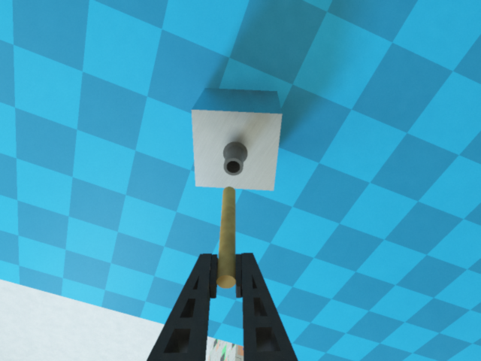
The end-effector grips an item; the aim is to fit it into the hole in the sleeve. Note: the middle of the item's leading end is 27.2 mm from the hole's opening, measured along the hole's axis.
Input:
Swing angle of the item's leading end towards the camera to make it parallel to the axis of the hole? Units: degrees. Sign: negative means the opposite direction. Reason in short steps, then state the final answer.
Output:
Leading end at (229, 192)
50 mm back along its center line: (226, 270)
If it were straight, that would be at (217, 271)
The difference has a component of 2.6 px nearer to the camera
At about 2.02 px/mm, that's 2.6 / 2.02 = 1.3 mm
Its tail end leans asin(1.3 / 50) = 1° that way, so its leading end points further from the camera
Answer: +1
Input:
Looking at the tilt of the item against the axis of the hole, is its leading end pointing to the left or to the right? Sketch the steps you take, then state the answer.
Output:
Leading end at (229, 192)
50 mm back along its center line: (226, 270)
If it were straight, that would be at (217, 271)
The difference has a component of 9.0 px to the right
At about 2.92 px/mm, that's 9.0 / 2.92 = 3.1 mm
Its tail end leans asin(3.1 / 50) = 4° that way, so its leading end points to the left
Answer: left
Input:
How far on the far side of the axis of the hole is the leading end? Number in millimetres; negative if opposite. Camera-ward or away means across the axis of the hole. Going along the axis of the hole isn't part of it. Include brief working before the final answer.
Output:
Leading end at (229, 192), hole at (233, 167)
Gap along the axis ≈ 27.2 mm
Pushed straight in, it lands at (233, 165)
Its miss has a component of 1.1 px nearer to the camera
Scale that way ≈ 1.55 px/mm
Offset = 1.1 / 1.55 = 0.7 mm
Answer: -0.7
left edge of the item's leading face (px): (222, 191)
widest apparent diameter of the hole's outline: 14 px
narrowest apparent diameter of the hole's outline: 12 px
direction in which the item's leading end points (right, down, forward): [-0.01, -0.51, 0.86]
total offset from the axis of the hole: 0.8 mm
